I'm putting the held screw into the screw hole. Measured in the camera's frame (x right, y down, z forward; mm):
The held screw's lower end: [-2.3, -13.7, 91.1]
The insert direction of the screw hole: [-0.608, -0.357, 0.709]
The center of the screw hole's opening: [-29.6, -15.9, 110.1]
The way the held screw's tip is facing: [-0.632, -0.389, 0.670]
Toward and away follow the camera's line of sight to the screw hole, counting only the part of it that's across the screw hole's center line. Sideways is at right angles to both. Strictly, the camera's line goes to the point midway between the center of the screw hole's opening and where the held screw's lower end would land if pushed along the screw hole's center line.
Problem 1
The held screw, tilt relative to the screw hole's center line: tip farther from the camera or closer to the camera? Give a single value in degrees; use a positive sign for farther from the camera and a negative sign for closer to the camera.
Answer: -3
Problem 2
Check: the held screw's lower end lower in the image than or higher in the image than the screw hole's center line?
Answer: higher
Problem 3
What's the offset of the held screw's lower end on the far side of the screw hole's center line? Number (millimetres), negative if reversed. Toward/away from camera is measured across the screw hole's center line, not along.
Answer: +5
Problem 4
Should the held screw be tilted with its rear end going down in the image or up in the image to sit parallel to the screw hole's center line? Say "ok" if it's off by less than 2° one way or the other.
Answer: ok
